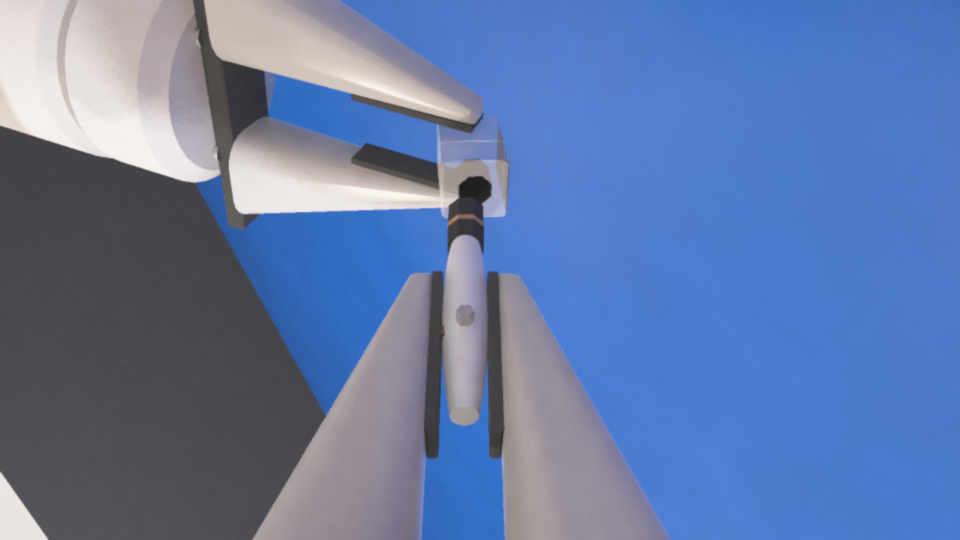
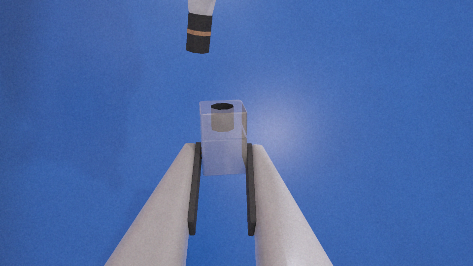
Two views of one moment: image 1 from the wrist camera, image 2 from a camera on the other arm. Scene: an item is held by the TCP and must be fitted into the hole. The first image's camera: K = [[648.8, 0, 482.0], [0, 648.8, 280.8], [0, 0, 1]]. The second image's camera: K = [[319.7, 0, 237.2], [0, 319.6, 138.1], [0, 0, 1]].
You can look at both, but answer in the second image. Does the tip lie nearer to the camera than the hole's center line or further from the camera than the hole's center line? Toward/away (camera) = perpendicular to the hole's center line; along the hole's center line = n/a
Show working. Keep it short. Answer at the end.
The second image: tip at (197, 50), hole at (222, 106)
The first image: tip at (465, 210), hole at (475, 190)
Let g be the gap along the axis, d the offset away from the second image's camera, and s the offset to the right in the second image
s ≈ -7.8 mm
In the second image it looks 18.0 mm out along the axis: 0.96 g + 0.29 d + 0.01 s = 18.0
In the first image it looks -2.6 mm across the axis (right is positive): 0.98 d - 0.2 s = -2.6
Solving: g = 20.1 mm, d = -4.2 mm
Answer: Nearer

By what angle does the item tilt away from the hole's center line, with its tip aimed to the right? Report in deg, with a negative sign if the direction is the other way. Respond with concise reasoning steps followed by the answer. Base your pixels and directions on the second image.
Tip at (197, 50)
10 mm back along its center line: (200, 18)
If it were straight, that would be at (195, 17)
The difference has a component of 4.4 px to the right
At about 3.24 px/mm, that's 4.4 / 3.24 = 1.4 mm
Its back end leans asin(1.4 / 10) = 8° that way, so its tip points to the left
Answer: -8

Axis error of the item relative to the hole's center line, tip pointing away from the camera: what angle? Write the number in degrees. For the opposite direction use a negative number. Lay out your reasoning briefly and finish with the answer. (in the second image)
If it were straight, the item would be seen about 82° from end-on
It's seen about 78° from end-on
Its back end leans 82 - 78 = 4° nearer to the camera, so its tip points further from the camera
Answer: +4

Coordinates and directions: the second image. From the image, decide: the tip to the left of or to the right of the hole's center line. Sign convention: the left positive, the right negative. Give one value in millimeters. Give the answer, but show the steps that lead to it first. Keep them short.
Tip at (197, 50), hole at (222, 106)
Gap along the axis ≈ 20.2 mm
Pushed straight in, it lands at (200, 110)
Its miss has a component of 22.0 px to the left
Scale that way ≈ 2.82 px/mm
Offset = 22.0 / 2.82 = 7.8 mm
Answer: +7.8
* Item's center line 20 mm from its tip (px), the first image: (465, 279)
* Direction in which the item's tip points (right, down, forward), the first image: [-0.01, -0.74, 0.67]
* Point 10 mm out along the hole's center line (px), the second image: (221, 78)
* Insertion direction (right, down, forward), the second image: [0.00, 0.92, 0.39]
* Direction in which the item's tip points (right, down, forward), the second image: [-0.14, 0.89, 0.44]
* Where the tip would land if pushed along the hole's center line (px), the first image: (459, 162)
